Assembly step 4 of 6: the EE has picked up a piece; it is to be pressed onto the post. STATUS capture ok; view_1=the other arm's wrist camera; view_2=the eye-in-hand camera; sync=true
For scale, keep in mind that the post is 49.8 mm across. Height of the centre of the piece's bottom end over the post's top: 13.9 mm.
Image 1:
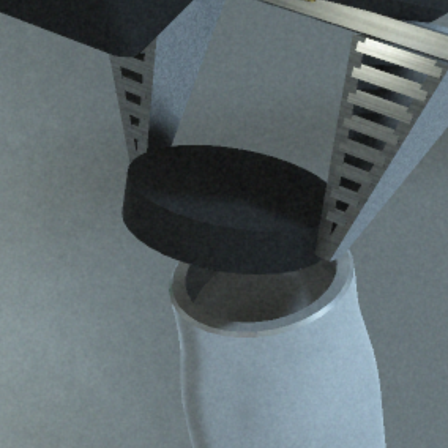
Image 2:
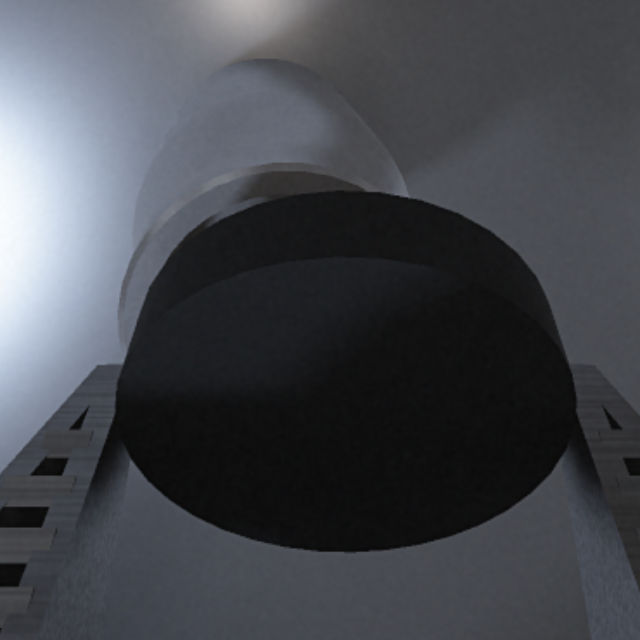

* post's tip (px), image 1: (261, 270)
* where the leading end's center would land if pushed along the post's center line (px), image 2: (334, 311)
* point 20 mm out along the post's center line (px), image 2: (294, 394)
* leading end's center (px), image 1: (228, 225)
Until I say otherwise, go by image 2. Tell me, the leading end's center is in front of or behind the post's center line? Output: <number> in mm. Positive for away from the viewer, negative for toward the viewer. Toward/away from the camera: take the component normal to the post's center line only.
0
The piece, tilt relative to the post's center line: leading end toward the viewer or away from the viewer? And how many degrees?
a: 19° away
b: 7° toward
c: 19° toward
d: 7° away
c
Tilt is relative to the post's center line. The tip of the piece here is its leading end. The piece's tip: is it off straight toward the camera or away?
Toward, by 19°.
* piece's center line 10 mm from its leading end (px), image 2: (345, 418)
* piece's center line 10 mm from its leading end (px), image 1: (234, 190)
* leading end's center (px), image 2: (345, 356)
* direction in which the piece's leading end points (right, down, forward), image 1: [-0.20, 0.92, 0.34]
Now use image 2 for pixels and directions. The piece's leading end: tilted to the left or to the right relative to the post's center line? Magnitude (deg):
10° right
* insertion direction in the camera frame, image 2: [-0.13, -0.25, 0.96]
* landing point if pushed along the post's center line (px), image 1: (236, 266)
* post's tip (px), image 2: (286, 323)
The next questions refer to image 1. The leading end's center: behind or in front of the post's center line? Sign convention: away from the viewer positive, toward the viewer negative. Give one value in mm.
4
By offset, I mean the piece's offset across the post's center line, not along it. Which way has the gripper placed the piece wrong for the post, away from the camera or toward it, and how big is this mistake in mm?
Away from the camera, 4 mm.
